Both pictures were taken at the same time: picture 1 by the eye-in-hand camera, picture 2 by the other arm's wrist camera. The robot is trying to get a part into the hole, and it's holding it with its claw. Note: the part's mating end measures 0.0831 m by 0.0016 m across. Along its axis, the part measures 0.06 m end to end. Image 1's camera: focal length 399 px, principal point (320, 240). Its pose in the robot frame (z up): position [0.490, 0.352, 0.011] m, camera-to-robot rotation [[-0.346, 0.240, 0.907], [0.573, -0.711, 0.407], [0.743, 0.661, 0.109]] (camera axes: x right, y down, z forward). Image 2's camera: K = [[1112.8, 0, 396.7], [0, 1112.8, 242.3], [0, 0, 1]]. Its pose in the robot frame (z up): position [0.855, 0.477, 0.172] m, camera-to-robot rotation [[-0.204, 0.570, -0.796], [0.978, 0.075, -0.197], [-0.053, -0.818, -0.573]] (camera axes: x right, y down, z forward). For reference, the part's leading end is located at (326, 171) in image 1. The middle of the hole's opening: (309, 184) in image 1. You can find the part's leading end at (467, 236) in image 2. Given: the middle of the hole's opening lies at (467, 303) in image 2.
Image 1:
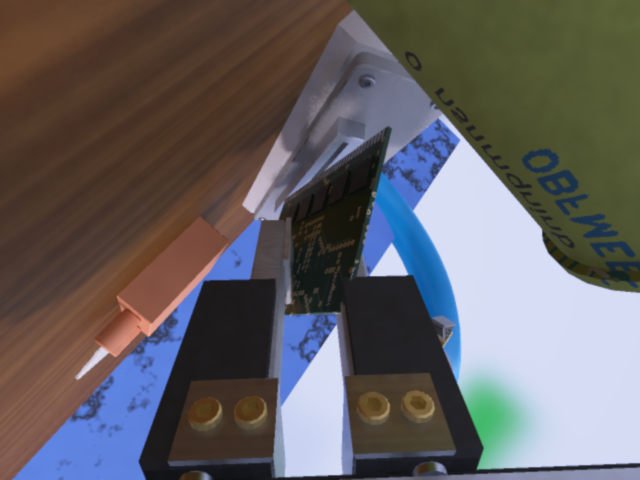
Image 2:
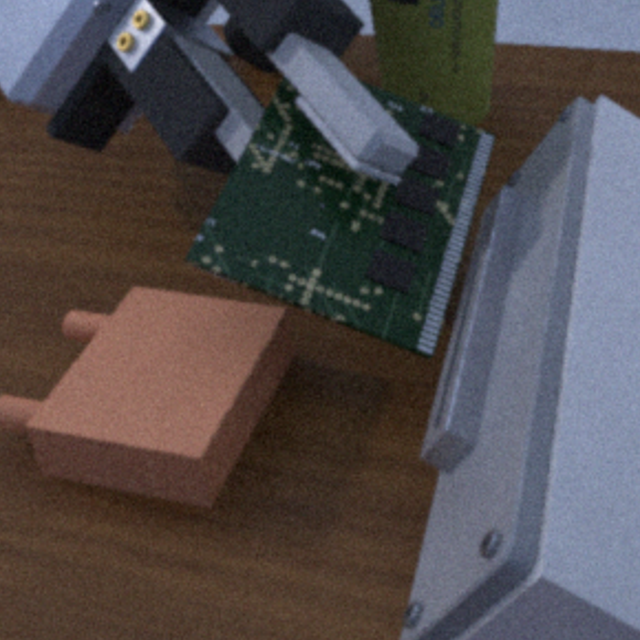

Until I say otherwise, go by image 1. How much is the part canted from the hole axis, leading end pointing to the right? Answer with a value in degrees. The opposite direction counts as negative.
+10
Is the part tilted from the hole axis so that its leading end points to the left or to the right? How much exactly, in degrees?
Right, 10°
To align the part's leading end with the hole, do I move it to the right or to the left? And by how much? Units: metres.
Left, 0.0069 m
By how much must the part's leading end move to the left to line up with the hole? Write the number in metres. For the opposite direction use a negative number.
+0.0069
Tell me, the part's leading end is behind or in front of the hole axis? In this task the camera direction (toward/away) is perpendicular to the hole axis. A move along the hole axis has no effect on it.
In front
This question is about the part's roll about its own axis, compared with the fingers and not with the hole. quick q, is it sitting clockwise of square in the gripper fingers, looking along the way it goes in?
yes
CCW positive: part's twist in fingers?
-27°
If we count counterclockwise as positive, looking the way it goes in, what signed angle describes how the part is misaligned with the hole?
-7°
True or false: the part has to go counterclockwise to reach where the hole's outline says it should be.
True.
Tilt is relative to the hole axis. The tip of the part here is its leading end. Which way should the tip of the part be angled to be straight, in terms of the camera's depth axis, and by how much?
Toward the camera, 3°
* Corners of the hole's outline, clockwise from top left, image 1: (342, 143), (347, 145), (287, 211), (283, 211)
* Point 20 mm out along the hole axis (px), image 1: (305, 225)
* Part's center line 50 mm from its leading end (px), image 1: (292, 289)
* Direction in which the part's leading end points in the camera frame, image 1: [0.26, -0.91, 0.33]
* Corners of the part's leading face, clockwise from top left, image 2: (494, 139), (435, 350), (433, 354), (492, 143)
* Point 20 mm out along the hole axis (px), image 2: (394, 260)
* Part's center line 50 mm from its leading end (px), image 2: (281, 162)
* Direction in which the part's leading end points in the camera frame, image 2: [0.93, 0.37, 0.04]
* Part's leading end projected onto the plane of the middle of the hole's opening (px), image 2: (481, 244)
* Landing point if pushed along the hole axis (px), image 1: (327, 161)
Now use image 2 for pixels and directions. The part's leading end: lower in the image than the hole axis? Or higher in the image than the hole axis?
Higher
